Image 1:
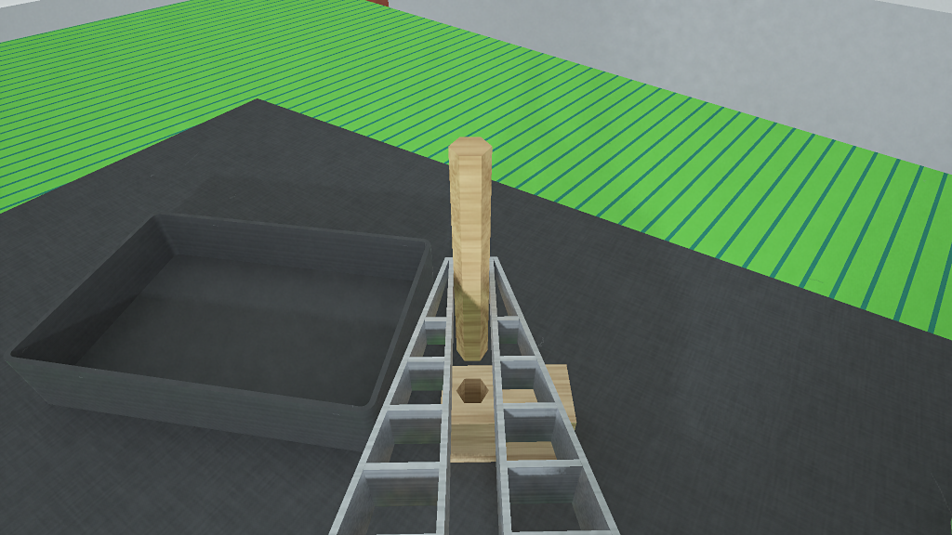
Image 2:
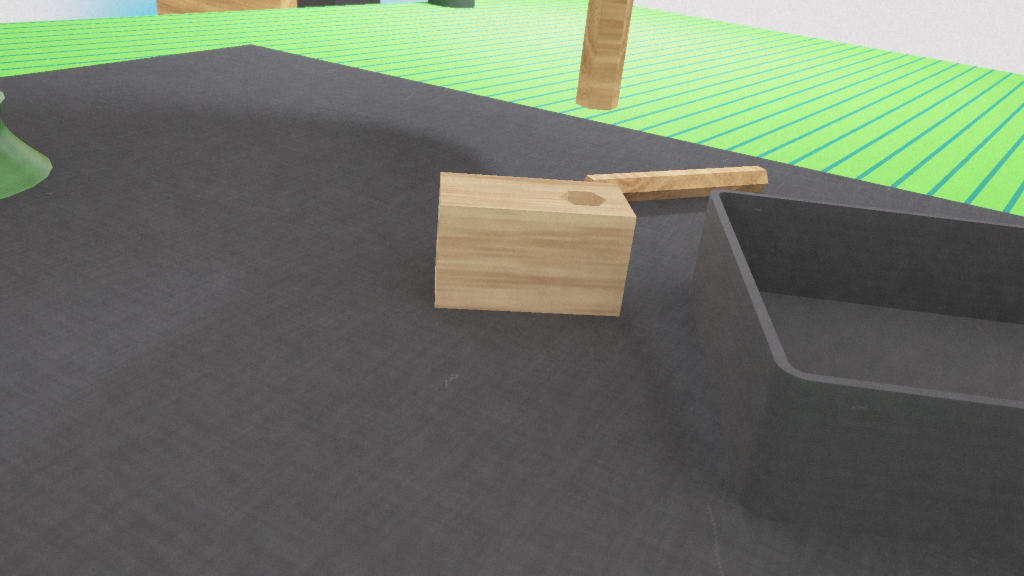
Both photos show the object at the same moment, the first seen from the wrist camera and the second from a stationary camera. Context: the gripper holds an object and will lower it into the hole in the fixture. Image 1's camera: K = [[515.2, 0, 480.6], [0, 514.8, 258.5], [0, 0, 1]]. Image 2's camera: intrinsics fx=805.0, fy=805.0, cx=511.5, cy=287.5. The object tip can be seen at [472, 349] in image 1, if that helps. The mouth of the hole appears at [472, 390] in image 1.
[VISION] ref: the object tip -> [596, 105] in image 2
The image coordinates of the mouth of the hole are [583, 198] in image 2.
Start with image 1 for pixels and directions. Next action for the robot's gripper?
It's lined up and straight, so push it straight in.
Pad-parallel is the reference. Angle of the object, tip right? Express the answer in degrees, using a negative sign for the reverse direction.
0
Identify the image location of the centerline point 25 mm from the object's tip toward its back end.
[471, 304]
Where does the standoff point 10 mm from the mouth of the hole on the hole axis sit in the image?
[472, 376]
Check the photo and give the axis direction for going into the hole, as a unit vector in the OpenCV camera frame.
[0.00, 0.75, 0.67]
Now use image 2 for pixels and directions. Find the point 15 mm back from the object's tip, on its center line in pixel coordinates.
[604, 48]
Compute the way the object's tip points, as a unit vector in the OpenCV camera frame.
[-0.09, 0.89, 0.44]
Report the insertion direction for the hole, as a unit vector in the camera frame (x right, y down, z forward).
[-0.09, 0.89, 0.44]
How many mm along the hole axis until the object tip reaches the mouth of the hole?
26.7 mm
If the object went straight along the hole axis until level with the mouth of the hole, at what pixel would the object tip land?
[583, 198]
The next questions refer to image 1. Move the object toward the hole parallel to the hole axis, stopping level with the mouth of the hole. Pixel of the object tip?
[472, 390]
